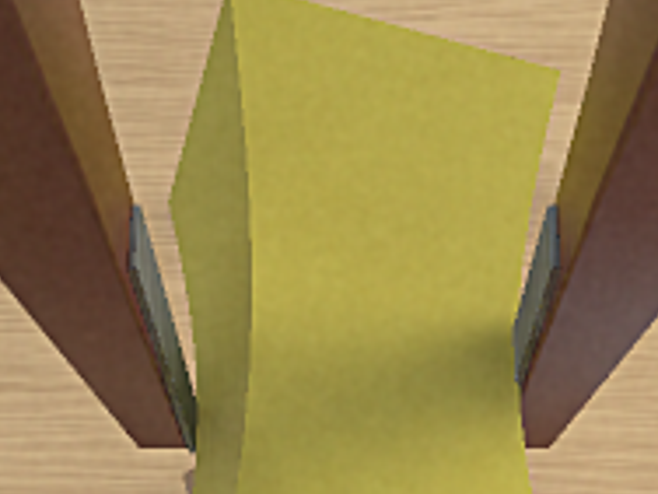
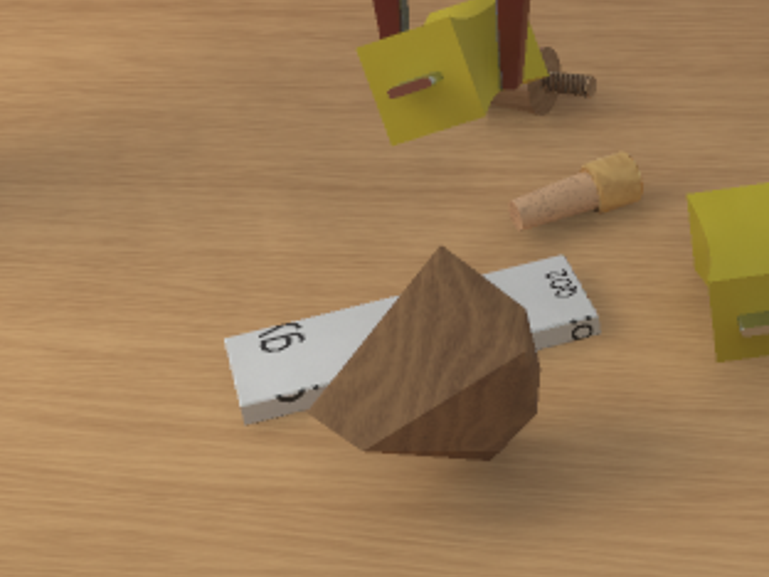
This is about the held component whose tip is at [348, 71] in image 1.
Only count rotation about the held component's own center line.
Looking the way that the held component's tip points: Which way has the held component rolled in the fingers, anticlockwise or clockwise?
clockwise
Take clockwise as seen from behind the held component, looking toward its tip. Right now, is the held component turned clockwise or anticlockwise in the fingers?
clockwise
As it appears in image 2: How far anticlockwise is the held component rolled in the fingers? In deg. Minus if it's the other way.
18.4
